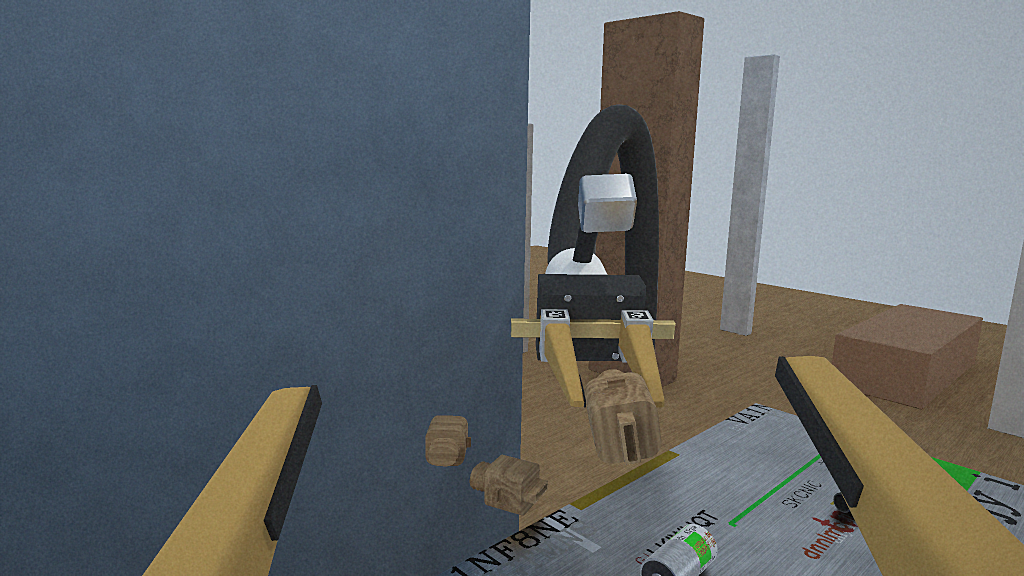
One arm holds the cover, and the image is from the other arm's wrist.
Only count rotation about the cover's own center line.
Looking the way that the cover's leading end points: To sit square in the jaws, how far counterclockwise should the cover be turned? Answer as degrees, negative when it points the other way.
12

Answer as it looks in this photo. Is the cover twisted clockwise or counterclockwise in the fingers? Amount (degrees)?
counterclockwise, 12°

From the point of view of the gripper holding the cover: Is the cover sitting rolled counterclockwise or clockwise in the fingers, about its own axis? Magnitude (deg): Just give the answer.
clockwise, 12°

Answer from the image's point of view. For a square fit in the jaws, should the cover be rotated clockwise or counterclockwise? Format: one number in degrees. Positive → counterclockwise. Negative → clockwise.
-12
